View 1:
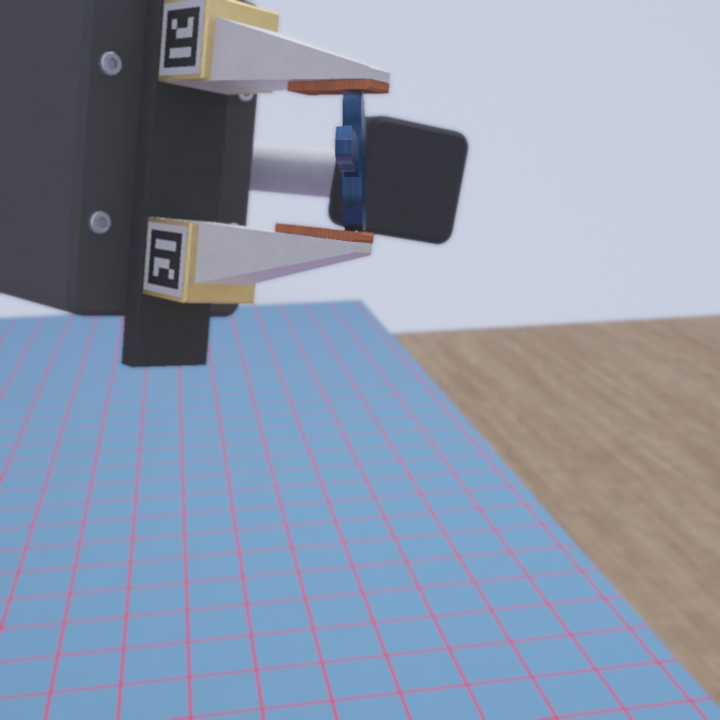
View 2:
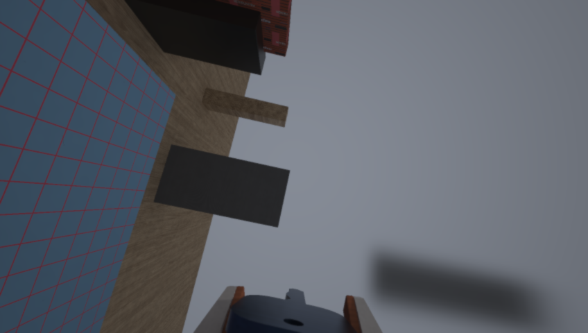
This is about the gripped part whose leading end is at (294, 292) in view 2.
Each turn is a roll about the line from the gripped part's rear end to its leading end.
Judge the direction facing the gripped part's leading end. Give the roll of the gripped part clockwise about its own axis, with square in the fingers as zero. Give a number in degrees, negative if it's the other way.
-6
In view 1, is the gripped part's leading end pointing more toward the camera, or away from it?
Toward
